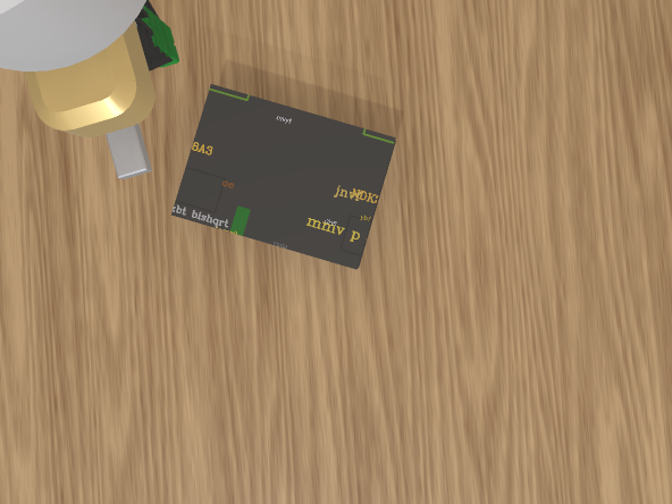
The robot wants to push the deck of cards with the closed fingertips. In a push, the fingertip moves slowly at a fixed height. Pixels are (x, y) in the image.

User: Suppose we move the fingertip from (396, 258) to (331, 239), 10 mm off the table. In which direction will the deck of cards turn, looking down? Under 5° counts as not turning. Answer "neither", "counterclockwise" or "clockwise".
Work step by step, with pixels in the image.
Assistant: In the image, it goes mostly left.
The center of mass is at (286, 177).
The push's line passes below the center of mass.
Pushing left, below the center of mass, turns it clockwise.
Answer: clockwise
